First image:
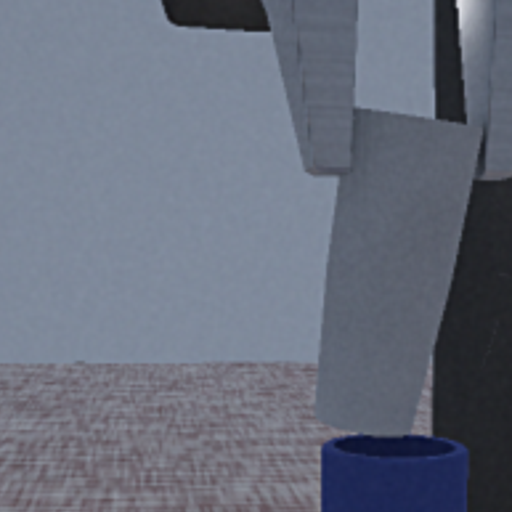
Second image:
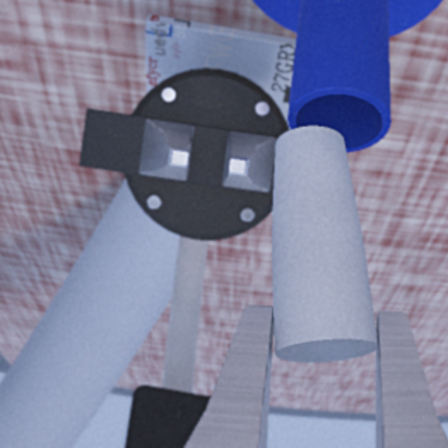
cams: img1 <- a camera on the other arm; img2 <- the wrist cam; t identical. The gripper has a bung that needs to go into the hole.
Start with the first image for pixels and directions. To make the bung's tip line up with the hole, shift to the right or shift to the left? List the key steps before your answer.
Leading end at [362, 422], hole at [394, 445]
Gap along the axis ≈ 4.1 mm
Pushed straight in, it lands at [362, 450]
Its miss has a component of 32.4 px to the left
Scale that way ≈ 6.86 px/mm
Offset = 32.4 / 6.86 = 4.7 mm
=> Right
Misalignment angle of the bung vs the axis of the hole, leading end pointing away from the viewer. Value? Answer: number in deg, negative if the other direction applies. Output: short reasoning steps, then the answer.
If it were straight, the bung would be seen about 80° from end-on
It's seen about 76° from end-on
Its back end leans 80 - 76 = 4° toward the viewer, so its leading end points away from the viewer
=> 4
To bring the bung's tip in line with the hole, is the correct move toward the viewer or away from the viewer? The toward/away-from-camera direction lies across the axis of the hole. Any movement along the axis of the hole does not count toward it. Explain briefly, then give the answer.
The first image: leading end at [362, 422], hole at [394, 445]
The second image: leading end at [310, 144], hole at [339, 123]
Let g be the gap along the axis, d the offset away from the first image's camera, and s the offset to the right in the first image
s ≈ -4.7 mm
In the first image it looks 3.3 mm out along the axis: 0.98 g + 0.19 d = 3.3
In the second image it looks 4.7 mm out along the axis: 0.78 g - 0.59 d + 0.21 s = 4.7
Solving: g = 4.2 mm, d = -4.1 mm
=> Away
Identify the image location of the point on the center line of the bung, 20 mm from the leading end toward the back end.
[386, 285]
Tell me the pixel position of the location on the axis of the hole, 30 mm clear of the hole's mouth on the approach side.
[399, 241]
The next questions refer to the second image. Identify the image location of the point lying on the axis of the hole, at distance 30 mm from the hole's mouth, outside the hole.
[334, 251]
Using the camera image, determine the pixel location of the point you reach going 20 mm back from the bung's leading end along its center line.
[316, 233]
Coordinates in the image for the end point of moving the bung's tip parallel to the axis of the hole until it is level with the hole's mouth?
[311, 128]
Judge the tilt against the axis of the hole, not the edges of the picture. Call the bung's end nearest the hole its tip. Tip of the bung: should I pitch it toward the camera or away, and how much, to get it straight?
Away, 7°
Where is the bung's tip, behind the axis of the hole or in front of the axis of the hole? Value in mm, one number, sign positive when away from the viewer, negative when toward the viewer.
2.5
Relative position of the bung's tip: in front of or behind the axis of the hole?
Behind
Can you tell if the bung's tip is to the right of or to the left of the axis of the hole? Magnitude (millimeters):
Left, 5.8 mm
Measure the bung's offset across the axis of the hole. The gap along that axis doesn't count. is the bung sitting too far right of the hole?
no
